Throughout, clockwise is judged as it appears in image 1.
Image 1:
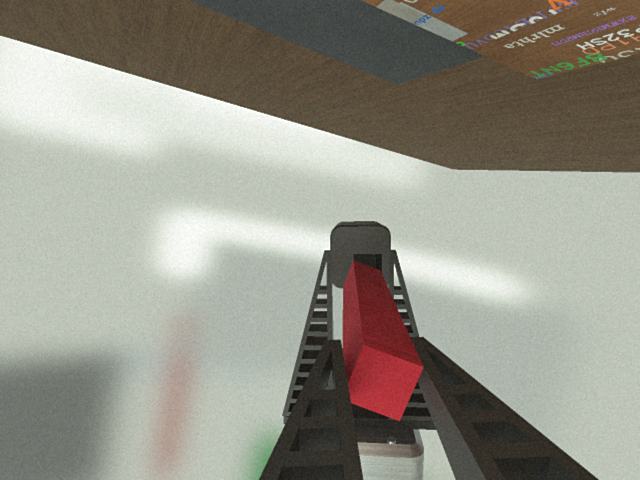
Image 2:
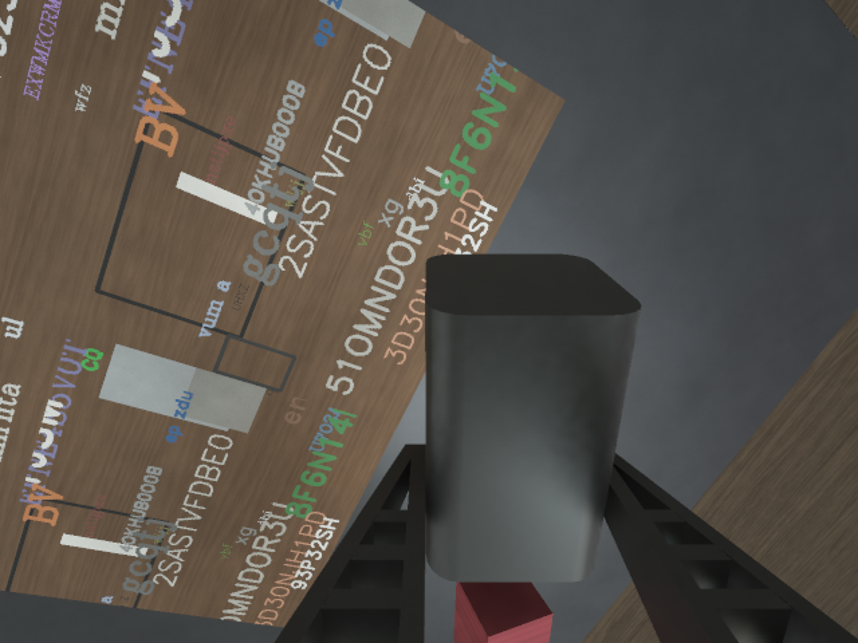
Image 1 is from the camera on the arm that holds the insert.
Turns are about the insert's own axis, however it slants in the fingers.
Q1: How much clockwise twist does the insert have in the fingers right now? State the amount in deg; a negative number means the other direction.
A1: 21
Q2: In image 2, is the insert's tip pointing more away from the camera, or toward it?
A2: toward
